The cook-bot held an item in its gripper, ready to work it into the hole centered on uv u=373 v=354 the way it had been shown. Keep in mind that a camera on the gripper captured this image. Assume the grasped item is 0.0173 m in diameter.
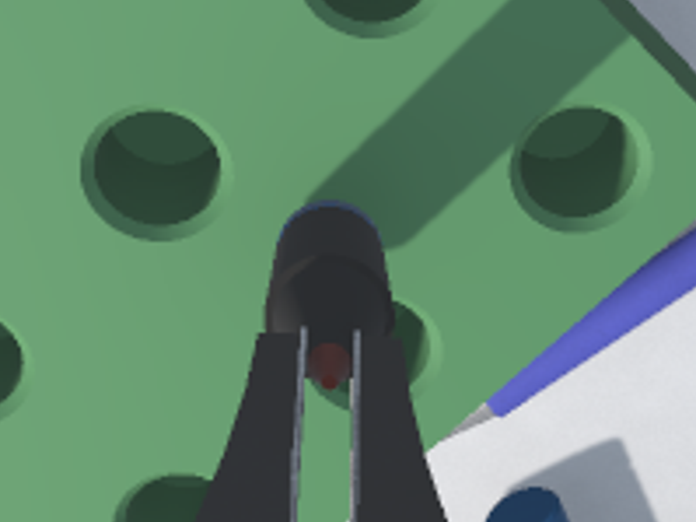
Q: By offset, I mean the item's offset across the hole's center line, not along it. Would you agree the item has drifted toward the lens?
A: Yes
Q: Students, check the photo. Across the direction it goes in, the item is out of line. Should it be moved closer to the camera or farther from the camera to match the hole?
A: Farther
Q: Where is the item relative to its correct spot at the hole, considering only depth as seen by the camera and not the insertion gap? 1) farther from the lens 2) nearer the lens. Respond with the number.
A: 2
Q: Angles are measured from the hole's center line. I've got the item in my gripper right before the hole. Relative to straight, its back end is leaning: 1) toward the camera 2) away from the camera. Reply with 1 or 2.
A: 1
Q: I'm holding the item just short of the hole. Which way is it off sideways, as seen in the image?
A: Left.
